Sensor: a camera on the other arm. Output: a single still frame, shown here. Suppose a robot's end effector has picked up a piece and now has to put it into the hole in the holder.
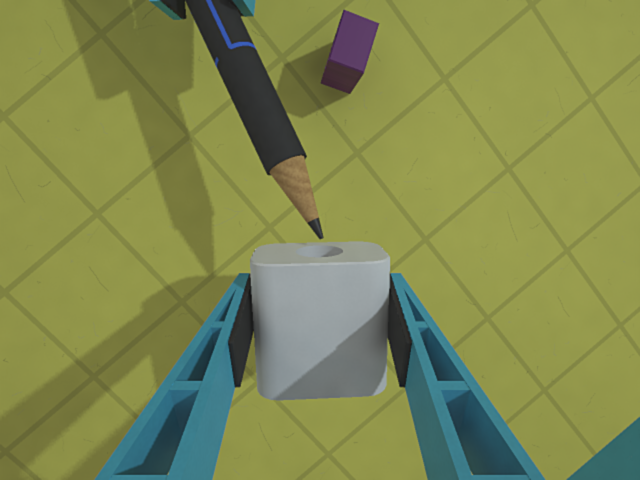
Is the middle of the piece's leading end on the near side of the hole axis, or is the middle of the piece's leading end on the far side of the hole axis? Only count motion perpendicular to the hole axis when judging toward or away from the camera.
far side
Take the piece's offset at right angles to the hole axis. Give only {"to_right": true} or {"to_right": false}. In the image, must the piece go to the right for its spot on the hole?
{"to_right": false}
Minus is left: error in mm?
1 mm
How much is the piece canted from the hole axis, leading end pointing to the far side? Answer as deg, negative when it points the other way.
-15
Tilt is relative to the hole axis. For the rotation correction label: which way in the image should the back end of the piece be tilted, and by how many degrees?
Right, 25°
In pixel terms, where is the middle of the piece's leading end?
(321, 238)
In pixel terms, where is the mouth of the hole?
(319, 251)
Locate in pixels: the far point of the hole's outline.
(319, 245)
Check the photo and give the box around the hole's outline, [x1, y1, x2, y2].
[295, 245, 343, 257]
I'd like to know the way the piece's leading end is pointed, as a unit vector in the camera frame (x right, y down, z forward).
[0.43, 0.90, -0.03]
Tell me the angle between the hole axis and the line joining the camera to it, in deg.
76
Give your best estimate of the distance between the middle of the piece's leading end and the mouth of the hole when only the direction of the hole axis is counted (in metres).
0.003
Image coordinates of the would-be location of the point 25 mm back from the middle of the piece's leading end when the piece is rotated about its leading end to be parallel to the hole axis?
(320, 164)
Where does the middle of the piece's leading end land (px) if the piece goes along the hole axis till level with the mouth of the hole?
(321, 247)
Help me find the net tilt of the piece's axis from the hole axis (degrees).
28
